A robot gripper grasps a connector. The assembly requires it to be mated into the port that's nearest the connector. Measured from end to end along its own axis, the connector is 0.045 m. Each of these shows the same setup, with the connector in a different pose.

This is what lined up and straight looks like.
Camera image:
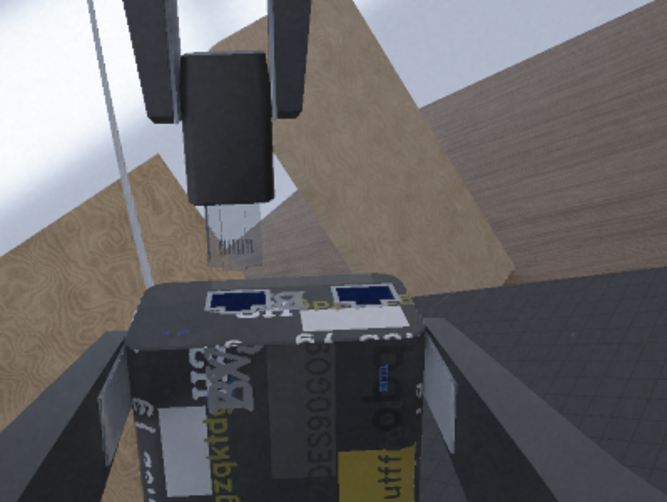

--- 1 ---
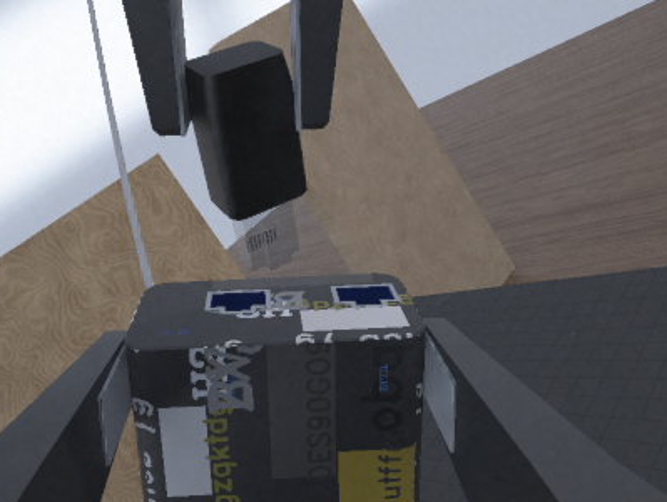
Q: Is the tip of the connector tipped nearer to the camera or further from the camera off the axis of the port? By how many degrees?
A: 13.7° further
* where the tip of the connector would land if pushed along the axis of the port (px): (271, 297)
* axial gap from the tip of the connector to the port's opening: 10.4 mm

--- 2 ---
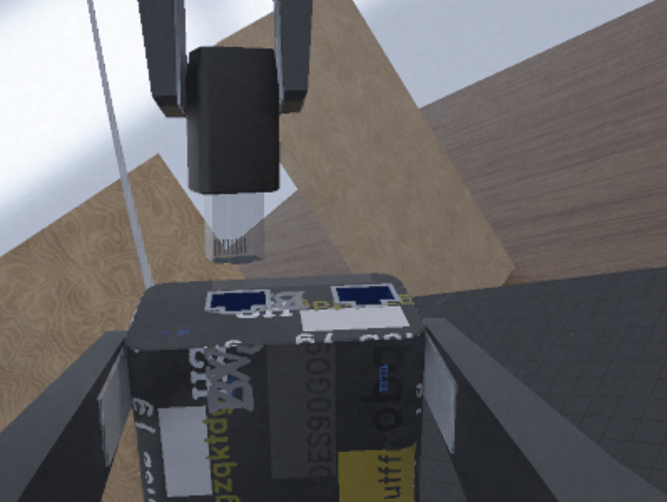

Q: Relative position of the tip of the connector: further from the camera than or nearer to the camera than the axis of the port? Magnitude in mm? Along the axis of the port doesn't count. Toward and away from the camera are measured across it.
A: 0.0 mm

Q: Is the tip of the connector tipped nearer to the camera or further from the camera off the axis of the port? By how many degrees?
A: 10.5° nearer
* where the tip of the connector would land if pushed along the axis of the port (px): (237, 299)
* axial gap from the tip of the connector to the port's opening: 9.7 mm

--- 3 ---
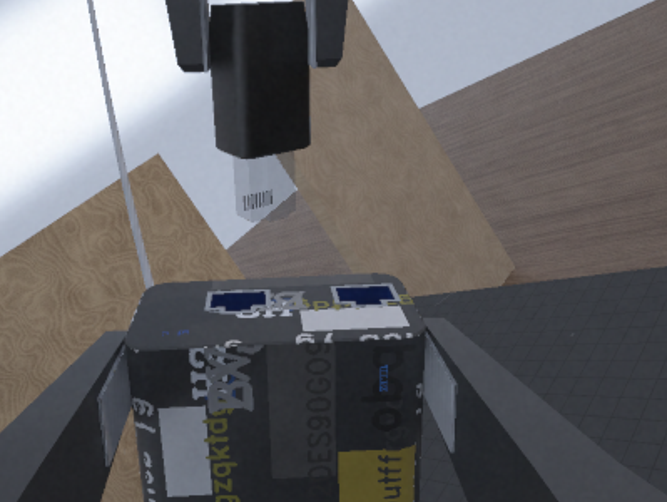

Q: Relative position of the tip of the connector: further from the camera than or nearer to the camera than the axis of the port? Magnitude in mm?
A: 4.8 mm further

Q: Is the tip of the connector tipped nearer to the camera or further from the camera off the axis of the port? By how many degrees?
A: 2.6° further
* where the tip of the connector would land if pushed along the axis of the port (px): (269, 288)
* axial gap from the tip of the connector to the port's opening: 18.3 mm

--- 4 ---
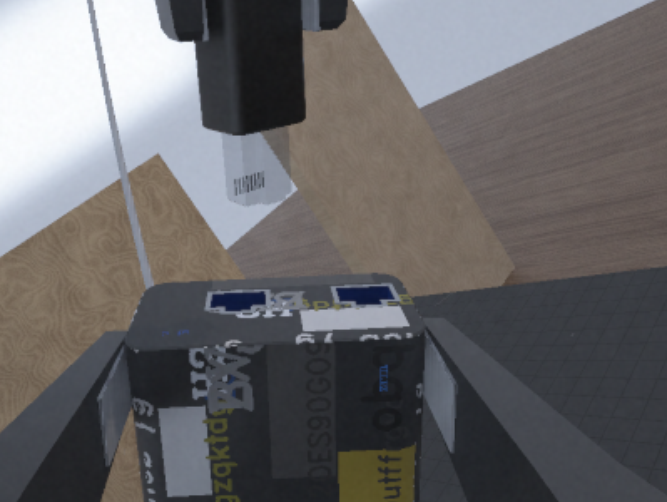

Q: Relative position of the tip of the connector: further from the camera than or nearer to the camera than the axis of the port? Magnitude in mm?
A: 5.3 mm nearer

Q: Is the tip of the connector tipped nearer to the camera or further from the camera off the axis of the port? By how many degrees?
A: 2.2° further
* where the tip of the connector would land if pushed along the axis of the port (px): (264, 308)
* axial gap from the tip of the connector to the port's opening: 25.1 mm

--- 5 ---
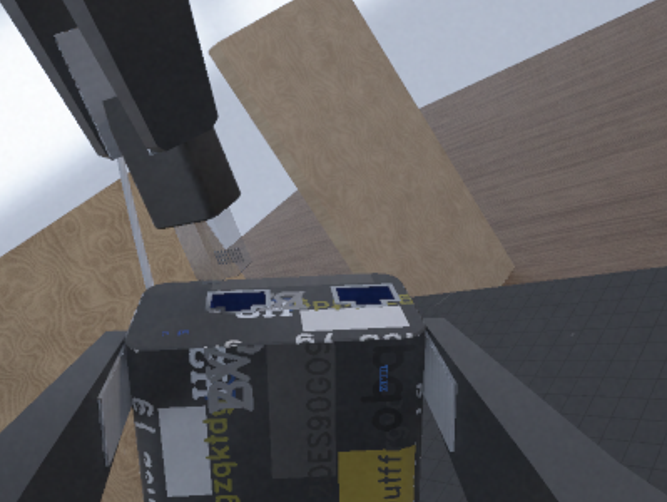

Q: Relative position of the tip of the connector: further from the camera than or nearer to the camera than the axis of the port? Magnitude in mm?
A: 3.5 mm further

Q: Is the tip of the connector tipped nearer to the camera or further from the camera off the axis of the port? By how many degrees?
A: 2.2° nearer
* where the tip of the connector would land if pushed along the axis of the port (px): (226, 293)
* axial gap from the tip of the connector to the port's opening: 5.3 mm

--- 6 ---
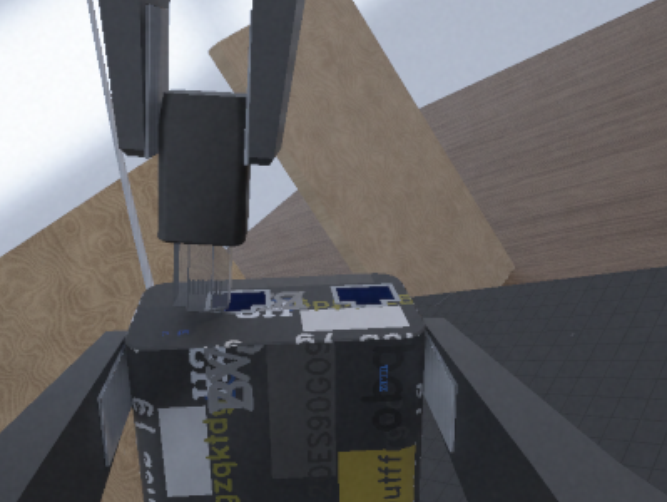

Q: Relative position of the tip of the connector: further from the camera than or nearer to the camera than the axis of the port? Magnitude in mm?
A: 3.7 mm nearer

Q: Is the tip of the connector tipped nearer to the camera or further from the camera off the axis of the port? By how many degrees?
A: 2.7° nearer
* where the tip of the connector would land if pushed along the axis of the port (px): (203, 309)
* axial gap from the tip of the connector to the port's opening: 1.7 mm

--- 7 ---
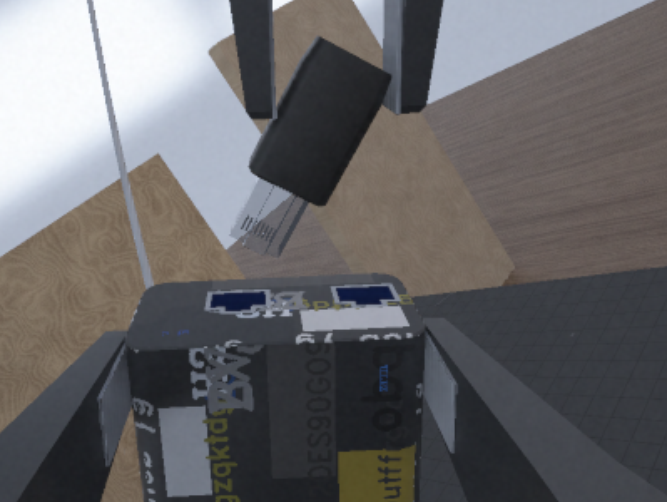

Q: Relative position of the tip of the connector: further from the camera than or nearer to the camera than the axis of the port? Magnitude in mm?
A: 0.1 mm further
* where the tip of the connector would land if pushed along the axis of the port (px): (256, 298)
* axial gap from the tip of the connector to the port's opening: 13.3 mm
